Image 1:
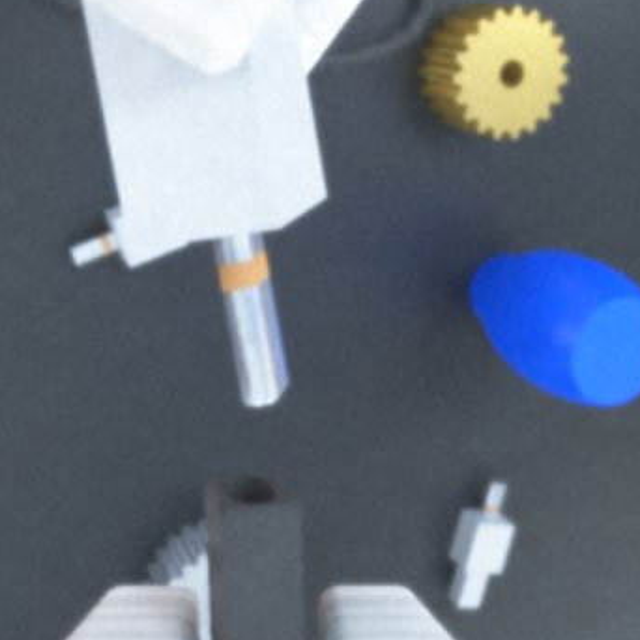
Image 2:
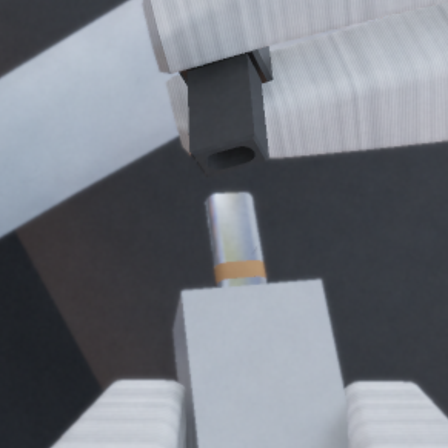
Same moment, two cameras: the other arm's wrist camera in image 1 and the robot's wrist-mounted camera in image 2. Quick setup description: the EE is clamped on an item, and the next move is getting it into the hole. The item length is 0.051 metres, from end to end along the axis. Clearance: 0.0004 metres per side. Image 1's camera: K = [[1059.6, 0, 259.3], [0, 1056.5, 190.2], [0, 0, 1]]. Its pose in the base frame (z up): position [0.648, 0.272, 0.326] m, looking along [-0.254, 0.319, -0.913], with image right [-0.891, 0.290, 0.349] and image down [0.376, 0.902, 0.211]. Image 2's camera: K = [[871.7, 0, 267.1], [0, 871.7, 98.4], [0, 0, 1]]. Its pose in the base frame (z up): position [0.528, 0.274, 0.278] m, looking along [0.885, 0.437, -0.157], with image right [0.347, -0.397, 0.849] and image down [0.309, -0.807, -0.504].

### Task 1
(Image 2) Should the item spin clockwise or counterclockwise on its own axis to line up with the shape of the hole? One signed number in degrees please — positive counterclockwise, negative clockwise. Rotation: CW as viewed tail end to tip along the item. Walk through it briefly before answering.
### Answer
Across its tip, its midline runs from (205, 199) to (251, 197)
Matched to the hole, that would run from (207, 205) to (250, 192)
So it's rolled about 28° clockwise
Final answer: 28
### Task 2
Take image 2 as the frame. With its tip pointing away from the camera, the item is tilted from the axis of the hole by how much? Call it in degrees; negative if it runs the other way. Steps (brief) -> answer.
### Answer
Tip at (228, 198)
20 mm back along its center line: (251, 348)
If it were straight, that would be at (237, 340)
The difference has a component of 10.4 px farther from the camera
At about 3.99 px/mm, that's 10.4 / 3.99 = 2.6 mm
Its tail end leans asin(2.6 / 20) = 7° that way, so its tip points closer to the camera
Final answer: -7
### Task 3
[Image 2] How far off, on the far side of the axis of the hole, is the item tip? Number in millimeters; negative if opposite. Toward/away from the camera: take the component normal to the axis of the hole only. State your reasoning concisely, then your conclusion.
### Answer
Image 2: tip at (228, 198), hole at (230, 158)
Image 1: tip at (266, 394), hole at (250, 490)
Let g be the gap along the axis, d the offset away from image 2's camera, and s the offset to the right in image 2
s ≈ -0.5 mm
In image 2 it looks 5.2 mm out along the axis: 0.78 g + 0.62 d = 5.2
In image 1 it looks 1.6 mm across the axis (right is positive): -0.99 d - 0.14 s = 1.6
Solving: g = 7.9 mm, d = -1.5 mm
Final answer: -1.5
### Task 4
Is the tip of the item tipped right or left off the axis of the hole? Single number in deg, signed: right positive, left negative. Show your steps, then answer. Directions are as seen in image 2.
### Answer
Tip at (228, 198)
20 mm back along its center line: (251, 348)
If it were straight, that would be at (237, 340)
The difference has a component of 13.0 px right
At about 8.63 px/mm, that's 13.0 / 8.63 = 1.5 mm
Its tail end leans asin(1.5 / 20) = 4° that way, so its tip points left
Final answer: -4
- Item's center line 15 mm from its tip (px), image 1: (234, 217)
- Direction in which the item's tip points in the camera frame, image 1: [0.17, 0.98, 0.09]
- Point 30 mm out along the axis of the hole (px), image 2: (244, 363)
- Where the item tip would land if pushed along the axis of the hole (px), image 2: (225, 151)
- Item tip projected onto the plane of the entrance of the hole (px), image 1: (269, 488)
